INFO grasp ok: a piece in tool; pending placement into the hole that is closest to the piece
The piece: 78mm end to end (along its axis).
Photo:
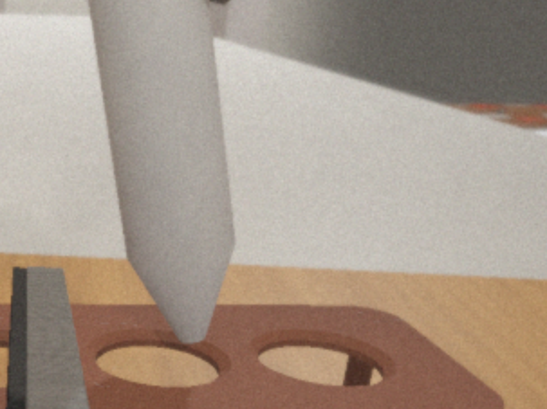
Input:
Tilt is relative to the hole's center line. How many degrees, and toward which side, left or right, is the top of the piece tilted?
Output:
13.6 degrees, left
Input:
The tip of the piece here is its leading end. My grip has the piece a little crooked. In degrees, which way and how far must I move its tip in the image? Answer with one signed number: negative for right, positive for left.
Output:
13.6°
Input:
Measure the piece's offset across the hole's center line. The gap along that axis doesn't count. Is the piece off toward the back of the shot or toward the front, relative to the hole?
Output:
Toward the back
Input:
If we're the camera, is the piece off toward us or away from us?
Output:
away from us
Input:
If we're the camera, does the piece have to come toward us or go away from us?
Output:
toward us
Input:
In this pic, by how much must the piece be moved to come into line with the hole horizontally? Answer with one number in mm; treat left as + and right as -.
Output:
+5.3 mm
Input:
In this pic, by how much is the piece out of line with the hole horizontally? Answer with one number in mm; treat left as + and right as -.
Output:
-5.3 mm
